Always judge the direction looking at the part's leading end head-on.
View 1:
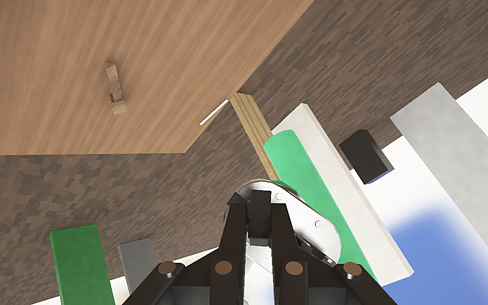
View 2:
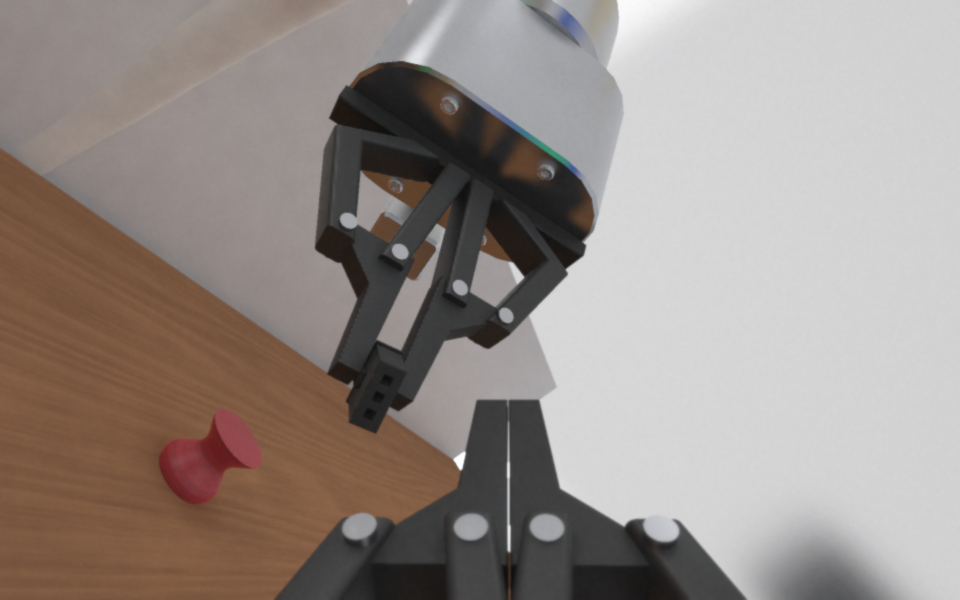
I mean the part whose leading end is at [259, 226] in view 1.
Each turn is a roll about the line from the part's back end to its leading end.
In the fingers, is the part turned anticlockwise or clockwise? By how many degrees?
Anticlockwise, 4 degrees
